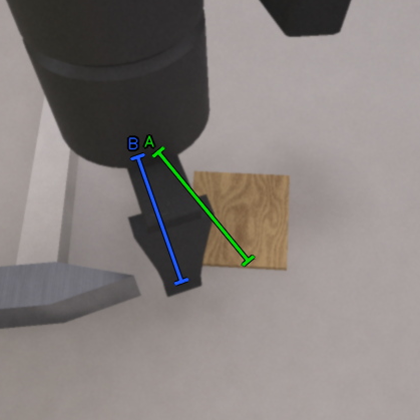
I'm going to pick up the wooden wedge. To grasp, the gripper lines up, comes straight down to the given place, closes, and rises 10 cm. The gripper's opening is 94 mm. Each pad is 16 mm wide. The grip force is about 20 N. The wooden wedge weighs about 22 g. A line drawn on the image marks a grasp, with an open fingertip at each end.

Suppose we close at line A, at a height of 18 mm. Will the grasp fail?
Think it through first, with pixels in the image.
Open fingertips: [158, 152] and [248, 260]
Way in: clear.
The fingers overlap it by 4 mm from their tips.
They meet a corner or a slope.
That's too steep for friction to hold.
Answer: Yes
